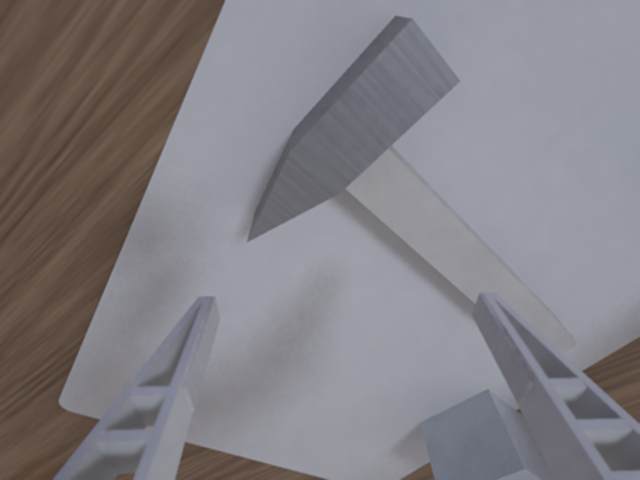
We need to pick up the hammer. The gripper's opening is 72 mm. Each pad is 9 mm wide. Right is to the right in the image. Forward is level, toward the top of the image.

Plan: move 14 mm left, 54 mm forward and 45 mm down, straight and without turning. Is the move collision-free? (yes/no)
yes
